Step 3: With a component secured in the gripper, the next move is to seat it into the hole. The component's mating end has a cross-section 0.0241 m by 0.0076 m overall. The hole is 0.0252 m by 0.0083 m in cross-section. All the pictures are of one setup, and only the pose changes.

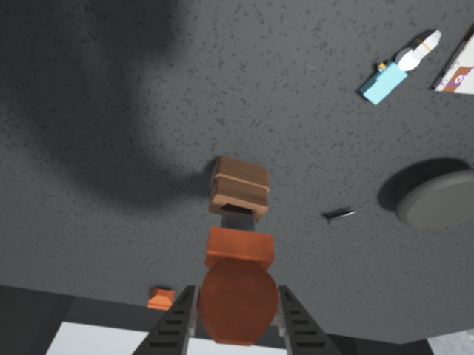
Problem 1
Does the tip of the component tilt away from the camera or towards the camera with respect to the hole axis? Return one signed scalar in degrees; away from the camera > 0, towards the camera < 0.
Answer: 0.0

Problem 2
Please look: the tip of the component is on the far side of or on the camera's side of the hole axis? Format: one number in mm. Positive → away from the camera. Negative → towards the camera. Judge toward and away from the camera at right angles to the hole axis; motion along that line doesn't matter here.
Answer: -1.6

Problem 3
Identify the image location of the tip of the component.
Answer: [239, 216]

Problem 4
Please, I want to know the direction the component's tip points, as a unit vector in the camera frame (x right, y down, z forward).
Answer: [0.04, -0.69, 0.72]

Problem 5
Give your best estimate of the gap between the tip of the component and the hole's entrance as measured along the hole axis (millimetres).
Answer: 6.6 mm

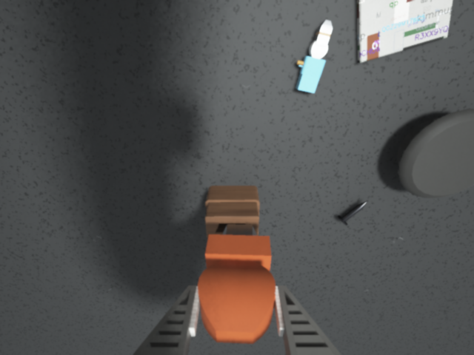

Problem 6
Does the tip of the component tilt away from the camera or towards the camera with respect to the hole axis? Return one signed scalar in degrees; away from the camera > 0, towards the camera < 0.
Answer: 0.0

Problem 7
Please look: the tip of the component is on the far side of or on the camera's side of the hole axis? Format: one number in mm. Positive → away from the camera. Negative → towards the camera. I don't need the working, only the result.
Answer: -2.4

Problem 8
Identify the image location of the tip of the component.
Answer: [239, 228]

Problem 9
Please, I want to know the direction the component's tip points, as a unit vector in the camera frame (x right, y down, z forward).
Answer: [0.04, -0.48, 0.88]

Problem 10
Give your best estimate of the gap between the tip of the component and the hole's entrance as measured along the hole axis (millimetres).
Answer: 2.7 mm

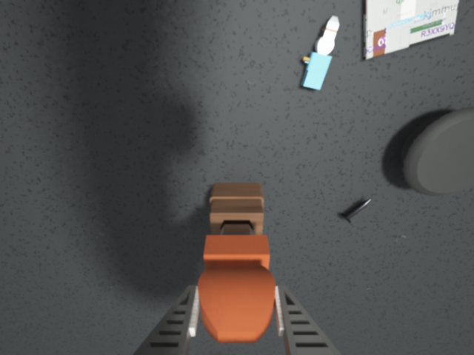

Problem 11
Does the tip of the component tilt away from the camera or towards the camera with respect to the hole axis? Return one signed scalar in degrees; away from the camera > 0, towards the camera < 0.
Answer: 0.0

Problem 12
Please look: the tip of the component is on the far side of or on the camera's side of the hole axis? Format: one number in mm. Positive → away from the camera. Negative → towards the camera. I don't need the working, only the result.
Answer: 0.0

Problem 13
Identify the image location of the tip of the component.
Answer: [236, 228]

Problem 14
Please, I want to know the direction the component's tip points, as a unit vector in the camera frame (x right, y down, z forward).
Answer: [0.00, -0.48, 0.88]

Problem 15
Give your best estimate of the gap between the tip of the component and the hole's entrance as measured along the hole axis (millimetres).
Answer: 3.7 mm

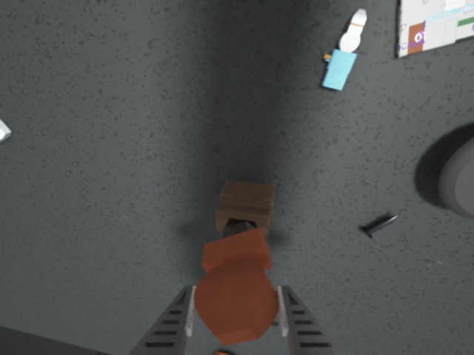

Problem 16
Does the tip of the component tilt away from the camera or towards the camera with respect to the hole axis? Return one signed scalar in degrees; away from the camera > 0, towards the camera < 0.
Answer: 2.6

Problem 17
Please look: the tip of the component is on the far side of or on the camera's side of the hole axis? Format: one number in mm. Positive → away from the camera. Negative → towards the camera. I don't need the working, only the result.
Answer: 1.6

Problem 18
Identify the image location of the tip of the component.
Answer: [236, 228]

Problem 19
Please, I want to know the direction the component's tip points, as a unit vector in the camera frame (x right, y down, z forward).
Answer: [0.00, -0.48, 0.88]

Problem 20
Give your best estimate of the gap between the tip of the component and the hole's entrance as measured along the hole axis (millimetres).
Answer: 3.4 mm

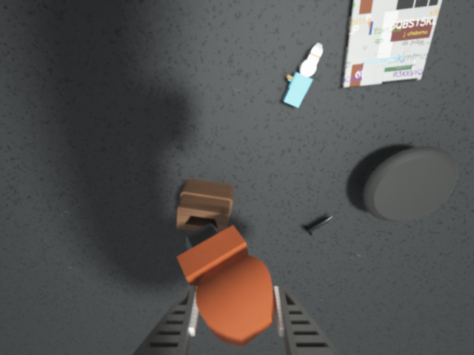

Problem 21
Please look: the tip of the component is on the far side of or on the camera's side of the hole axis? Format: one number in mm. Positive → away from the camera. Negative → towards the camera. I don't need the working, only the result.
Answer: -3.9

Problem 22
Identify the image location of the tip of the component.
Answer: [199, 232]

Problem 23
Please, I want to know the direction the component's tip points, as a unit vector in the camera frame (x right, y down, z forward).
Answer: [-0.49, -0.45, 0.74]

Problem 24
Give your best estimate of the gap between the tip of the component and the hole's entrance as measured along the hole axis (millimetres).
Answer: 15.2 mm
